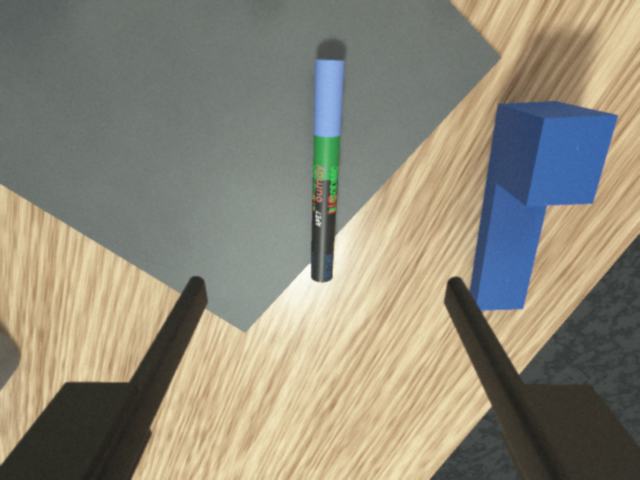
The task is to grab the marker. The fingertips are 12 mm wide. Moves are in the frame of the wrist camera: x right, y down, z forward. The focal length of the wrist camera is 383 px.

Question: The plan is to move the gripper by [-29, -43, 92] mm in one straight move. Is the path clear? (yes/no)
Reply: yes

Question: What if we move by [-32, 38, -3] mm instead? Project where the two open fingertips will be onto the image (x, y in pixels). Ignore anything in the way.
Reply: [105, 407] and [347, 408]
